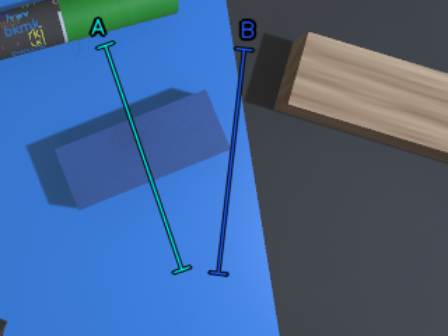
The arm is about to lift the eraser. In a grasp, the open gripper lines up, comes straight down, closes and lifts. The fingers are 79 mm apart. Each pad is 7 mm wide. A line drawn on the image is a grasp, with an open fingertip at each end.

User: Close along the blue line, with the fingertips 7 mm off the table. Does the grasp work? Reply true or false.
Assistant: false
